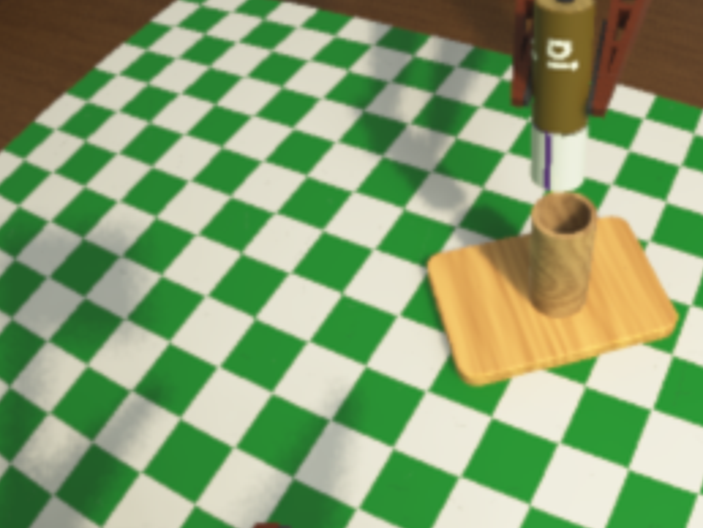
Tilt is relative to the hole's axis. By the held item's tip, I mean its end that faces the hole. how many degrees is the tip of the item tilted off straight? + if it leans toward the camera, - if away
+8°
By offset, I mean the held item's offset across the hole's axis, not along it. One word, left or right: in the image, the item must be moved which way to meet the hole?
right
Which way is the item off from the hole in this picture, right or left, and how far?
Left, 3.7 mm
